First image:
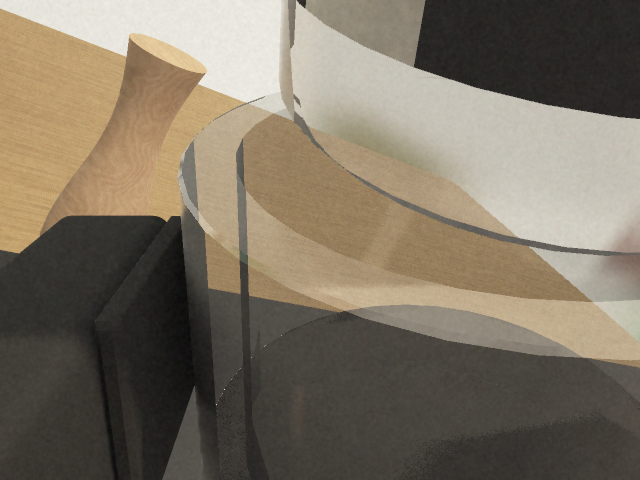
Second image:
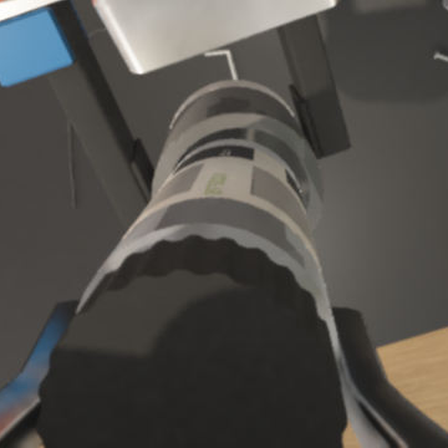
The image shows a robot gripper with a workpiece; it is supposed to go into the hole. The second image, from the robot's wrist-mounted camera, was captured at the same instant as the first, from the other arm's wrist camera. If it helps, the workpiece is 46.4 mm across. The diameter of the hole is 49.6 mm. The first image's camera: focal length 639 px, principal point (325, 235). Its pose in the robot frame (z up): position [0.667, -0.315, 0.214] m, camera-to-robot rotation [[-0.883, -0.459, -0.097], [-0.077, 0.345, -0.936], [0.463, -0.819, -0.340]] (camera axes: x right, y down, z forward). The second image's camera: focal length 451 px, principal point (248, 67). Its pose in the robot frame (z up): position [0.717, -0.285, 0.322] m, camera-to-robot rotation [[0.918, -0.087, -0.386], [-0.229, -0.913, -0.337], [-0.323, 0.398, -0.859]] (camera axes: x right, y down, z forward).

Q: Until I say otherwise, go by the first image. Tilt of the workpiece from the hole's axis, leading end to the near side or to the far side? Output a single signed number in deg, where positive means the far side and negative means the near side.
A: 9

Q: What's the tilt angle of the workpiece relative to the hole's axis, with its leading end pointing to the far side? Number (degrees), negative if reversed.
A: 9

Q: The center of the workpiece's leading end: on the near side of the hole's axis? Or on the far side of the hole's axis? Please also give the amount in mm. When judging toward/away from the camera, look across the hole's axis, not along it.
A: far side, 1.2 mm

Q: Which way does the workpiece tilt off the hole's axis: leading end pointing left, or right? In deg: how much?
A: left, 5 deg

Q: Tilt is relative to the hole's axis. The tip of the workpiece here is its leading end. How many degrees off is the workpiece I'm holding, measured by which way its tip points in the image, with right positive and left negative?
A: -5°
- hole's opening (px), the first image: (489, 157)
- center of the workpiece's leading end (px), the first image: (521, 111)
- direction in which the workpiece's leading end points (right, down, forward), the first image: [-0.08, 0.78, 0.62]
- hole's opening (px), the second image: (239, 196)
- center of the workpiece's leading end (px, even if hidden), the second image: (233, 206)
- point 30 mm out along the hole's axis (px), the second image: (243, 245)
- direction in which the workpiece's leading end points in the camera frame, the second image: [0.04, -0.04, 1.00]
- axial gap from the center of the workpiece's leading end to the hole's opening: 4.6 mm
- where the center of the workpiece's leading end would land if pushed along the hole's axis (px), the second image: (233, 199)
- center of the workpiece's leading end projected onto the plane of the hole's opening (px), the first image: (512, 156)

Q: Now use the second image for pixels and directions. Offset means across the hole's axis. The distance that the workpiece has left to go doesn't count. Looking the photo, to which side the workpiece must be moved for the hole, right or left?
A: Right

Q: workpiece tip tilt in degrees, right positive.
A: 5

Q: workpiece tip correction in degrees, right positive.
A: -5
